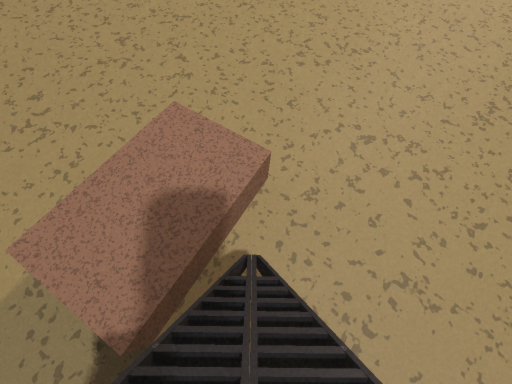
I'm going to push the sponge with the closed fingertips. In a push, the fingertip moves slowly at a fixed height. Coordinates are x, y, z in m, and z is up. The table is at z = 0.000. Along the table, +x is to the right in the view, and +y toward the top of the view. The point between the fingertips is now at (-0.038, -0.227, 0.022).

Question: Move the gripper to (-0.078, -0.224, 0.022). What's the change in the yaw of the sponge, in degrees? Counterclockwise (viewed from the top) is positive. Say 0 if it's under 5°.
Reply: -19
